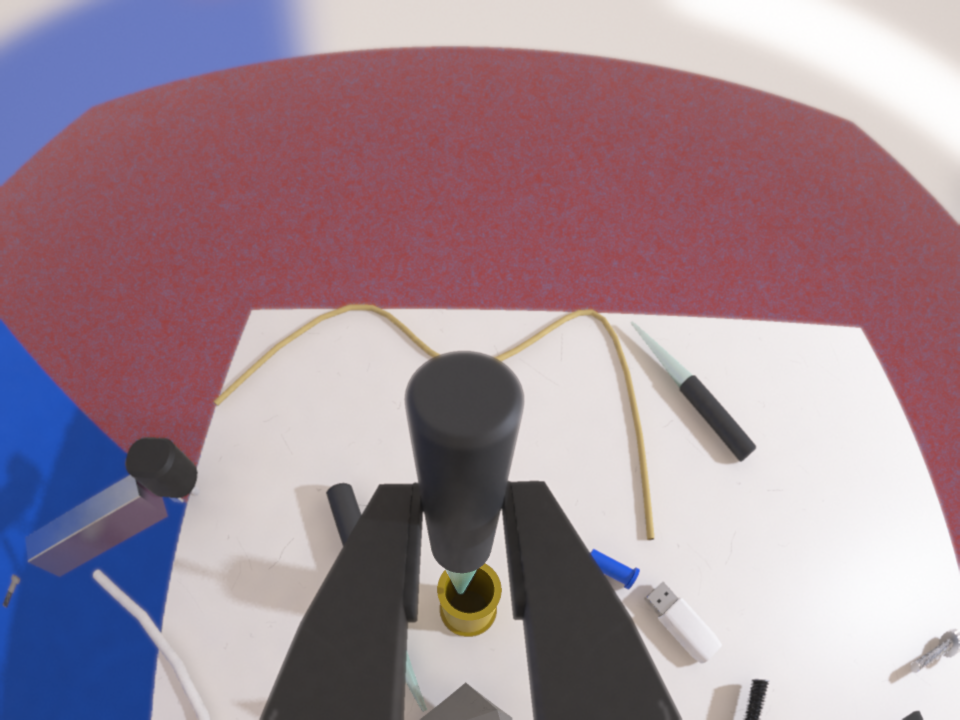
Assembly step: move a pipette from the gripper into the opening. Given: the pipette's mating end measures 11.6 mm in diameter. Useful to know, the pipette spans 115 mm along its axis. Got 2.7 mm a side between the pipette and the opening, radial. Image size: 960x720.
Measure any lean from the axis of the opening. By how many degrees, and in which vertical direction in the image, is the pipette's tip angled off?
2° down
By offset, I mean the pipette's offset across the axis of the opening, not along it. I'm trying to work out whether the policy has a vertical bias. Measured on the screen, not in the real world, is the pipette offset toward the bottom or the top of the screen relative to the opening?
Bottom
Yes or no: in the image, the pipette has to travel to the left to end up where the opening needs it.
No
